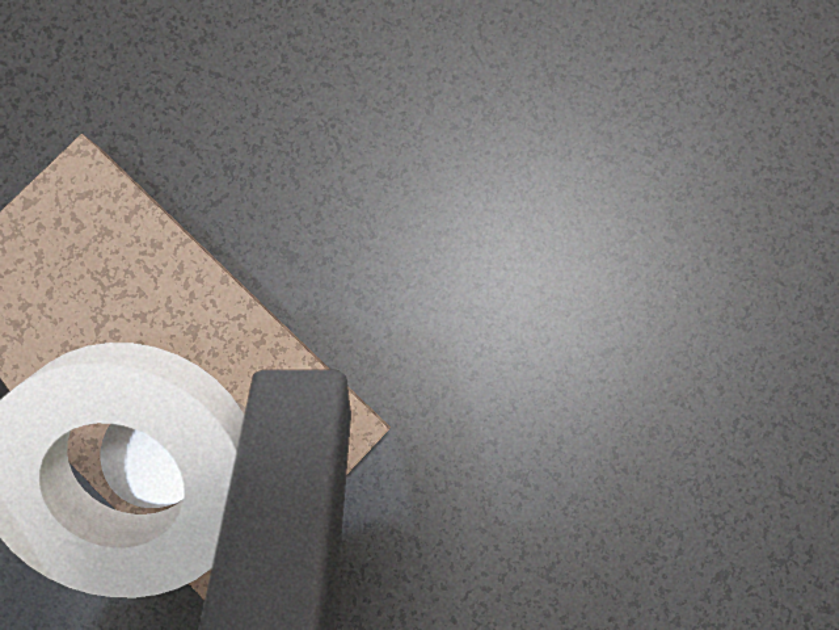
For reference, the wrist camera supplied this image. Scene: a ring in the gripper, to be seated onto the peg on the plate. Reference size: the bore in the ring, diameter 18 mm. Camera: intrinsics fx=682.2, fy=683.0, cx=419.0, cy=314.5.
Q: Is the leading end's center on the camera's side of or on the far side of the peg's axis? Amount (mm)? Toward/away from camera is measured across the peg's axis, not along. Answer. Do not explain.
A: 0 mm
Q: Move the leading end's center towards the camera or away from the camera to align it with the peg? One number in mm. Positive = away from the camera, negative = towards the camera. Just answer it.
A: 0
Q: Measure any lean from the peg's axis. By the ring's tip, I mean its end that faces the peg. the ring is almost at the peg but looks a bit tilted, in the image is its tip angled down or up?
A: its tip is angled up.
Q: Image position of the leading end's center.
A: (134, 457)
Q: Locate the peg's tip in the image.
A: (154, 452)
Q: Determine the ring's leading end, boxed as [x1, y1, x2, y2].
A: [8, 342, 256, 560]
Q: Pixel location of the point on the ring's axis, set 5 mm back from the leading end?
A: (119, 476)
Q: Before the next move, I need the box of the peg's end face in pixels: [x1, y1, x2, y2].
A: [100, 398, 207, 507]
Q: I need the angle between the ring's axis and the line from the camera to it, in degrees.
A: 35 degrees
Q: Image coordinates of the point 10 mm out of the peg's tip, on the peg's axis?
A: (125, 459)
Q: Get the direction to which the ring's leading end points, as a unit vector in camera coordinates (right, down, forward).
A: [-0.03, -0.30, 0.95]
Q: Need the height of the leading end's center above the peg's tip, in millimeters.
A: 8 mm
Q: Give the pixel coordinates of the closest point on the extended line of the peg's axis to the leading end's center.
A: (131, 458)
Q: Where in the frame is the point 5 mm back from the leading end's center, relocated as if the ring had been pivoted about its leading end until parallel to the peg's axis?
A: (118, 461)
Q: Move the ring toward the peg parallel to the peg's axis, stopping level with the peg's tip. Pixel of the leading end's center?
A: (157, 452)
